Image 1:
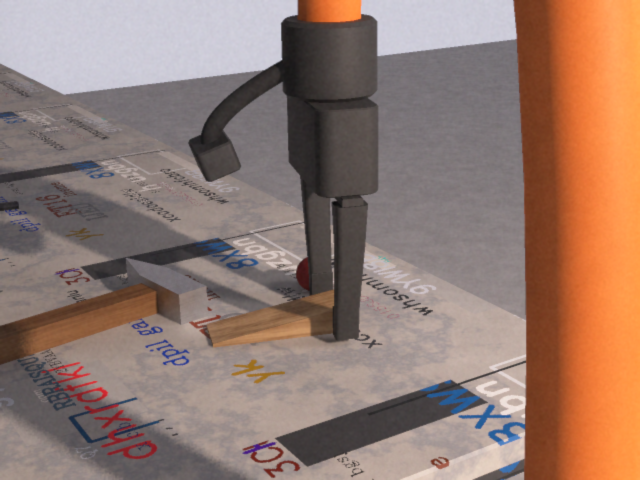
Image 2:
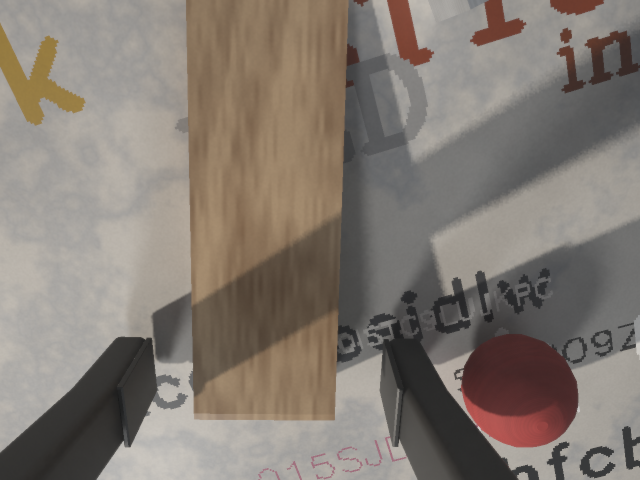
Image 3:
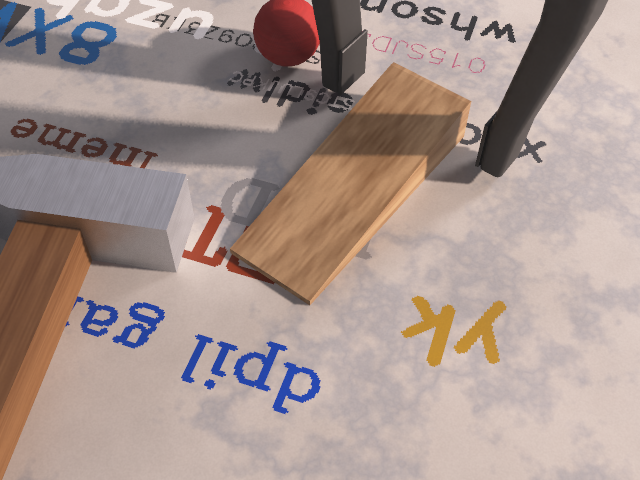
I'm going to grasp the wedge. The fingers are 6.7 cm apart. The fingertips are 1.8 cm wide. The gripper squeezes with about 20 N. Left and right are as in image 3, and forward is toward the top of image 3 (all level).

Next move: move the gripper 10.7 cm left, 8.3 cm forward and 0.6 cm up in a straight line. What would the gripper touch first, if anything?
The ball
